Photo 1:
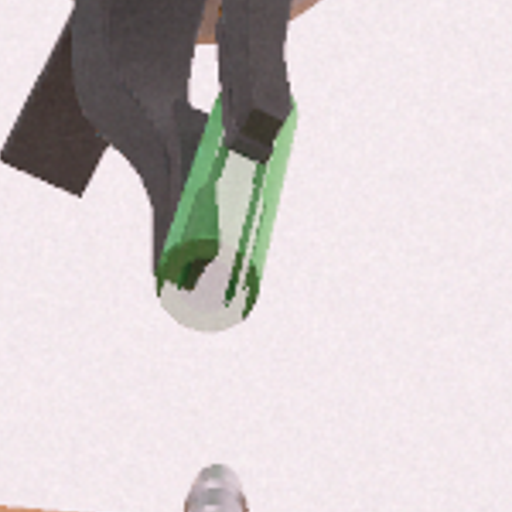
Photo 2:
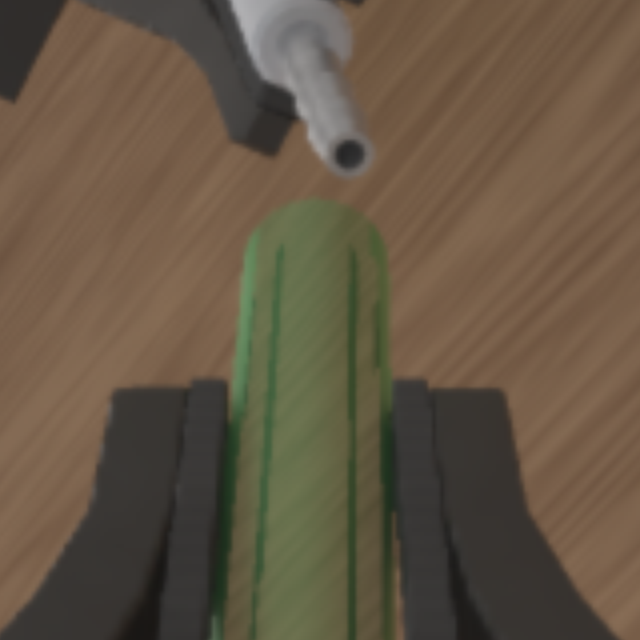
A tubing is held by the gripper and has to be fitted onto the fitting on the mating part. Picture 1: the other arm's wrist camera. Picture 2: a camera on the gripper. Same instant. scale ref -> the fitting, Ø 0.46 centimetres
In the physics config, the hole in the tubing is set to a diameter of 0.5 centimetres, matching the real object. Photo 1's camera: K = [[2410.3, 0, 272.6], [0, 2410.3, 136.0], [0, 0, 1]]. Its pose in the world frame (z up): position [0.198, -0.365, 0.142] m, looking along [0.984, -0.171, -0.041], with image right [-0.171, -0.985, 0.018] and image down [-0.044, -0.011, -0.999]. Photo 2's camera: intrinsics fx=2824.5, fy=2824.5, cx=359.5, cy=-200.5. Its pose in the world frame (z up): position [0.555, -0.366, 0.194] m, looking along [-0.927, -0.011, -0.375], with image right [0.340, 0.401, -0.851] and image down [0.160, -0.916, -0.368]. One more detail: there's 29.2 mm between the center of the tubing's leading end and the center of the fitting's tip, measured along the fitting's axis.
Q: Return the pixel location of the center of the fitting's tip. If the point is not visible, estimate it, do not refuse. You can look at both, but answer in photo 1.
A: (217, 487)
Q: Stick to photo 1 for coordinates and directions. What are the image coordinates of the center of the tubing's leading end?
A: (206, 285)
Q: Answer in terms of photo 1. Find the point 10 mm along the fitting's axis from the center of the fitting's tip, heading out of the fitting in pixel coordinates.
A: (219, 448)
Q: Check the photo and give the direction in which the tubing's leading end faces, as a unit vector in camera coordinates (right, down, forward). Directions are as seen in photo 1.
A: [-0.08, 0.30, -0.95]
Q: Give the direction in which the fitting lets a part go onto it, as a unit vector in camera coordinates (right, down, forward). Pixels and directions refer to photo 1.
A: [0.01, 0.16, -0.99]
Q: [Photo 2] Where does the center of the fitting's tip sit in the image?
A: (349, 154)
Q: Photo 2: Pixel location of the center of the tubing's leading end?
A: (316, 263)
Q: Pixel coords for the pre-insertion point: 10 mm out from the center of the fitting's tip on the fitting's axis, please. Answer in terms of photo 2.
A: (373, 210)
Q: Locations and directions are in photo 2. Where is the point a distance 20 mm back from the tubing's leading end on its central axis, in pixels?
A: (310, 419)
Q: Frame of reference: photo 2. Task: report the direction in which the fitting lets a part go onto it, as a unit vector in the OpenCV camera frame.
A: [-0.17, -0.26, 0.95]
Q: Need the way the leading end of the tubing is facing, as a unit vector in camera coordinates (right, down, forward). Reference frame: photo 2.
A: [0.00, -0.27, 0.96]
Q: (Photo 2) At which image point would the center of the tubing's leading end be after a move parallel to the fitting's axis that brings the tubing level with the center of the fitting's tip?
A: (254, 92)
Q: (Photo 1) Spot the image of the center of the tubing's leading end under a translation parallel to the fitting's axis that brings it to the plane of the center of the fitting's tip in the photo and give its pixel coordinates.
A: (197, 374)
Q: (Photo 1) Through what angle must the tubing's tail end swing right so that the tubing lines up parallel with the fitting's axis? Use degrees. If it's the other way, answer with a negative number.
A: -4
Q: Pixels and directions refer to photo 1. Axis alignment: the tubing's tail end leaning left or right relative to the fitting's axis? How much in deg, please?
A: 4° right
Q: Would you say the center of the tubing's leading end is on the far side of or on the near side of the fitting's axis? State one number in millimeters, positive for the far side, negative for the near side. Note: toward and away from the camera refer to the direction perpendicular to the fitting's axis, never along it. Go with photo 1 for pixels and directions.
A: -8.4
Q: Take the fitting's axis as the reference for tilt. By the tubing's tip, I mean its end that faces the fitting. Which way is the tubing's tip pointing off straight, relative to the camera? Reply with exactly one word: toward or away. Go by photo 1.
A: away
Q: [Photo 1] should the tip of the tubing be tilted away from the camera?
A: no
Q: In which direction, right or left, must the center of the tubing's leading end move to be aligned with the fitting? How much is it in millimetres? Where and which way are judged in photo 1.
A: 2.0 mm right
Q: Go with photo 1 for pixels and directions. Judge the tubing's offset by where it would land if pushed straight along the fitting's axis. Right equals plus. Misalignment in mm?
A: -2.0 mm
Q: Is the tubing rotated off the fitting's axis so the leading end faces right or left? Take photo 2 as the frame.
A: Right
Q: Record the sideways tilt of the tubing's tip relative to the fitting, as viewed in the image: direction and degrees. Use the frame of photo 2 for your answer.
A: Right, 9°
